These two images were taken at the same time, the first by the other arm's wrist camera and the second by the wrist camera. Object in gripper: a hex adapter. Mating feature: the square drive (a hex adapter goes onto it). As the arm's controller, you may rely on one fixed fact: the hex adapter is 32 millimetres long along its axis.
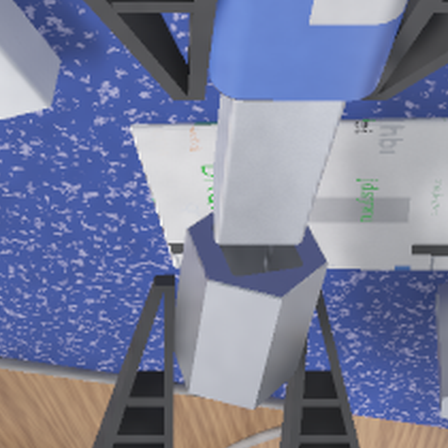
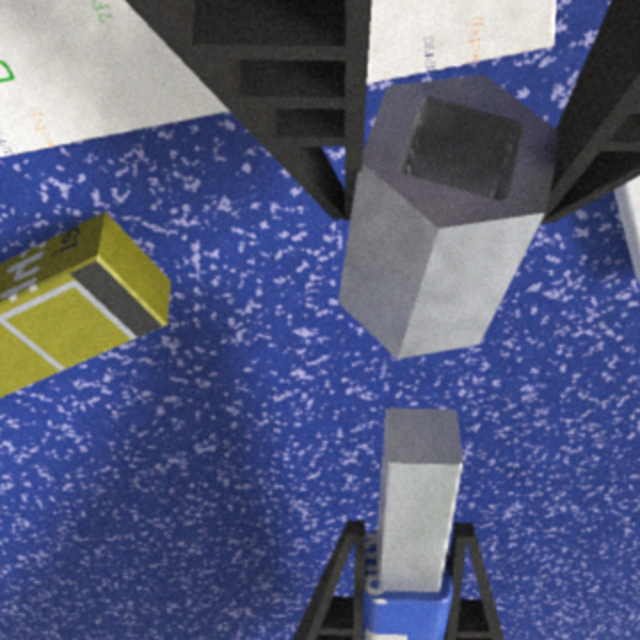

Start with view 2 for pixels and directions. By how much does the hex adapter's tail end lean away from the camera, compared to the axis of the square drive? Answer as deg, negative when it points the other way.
-19
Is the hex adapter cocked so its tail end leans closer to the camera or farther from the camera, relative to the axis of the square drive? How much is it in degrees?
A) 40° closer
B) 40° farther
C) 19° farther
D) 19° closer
D
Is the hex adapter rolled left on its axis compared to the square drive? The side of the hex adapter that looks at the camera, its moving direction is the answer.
yes
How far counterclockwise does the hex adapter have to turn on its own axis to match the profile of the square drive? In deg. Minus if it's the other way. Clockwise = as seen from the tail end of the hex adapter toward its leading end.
15
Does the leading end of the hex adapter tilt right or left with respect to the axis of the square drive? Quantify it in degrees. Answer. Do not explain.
left, 7°
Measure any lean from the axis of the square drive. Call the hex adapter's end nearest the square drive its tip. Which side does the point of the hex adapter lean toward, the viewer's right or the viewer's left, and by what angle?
The viewer's left, 7°
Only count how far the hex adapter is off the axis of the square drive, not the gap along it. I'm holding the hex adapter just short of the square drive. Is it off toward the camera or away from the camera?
It's off away from the camera.
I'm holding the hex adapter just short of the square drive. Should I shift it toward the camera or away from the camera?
I should shift it toward the camera.
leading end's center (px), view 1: (256, 244)
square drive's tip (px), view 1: (256, 204)
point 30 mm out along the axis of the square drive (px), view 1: (241, 283)
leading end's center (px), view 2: (417, 290)
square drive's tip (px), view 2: (423, 435)
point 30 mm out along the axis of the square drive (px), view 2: (439, 299)
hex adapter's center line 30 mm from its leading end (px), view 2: (459, 159)
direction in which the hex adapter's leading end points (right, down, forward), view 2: [-0.07, 0.46, 0.88]
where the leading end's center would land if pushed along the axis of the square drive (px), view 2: (406, 409)
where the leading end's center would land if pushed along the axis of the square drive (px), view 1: (273, 168)
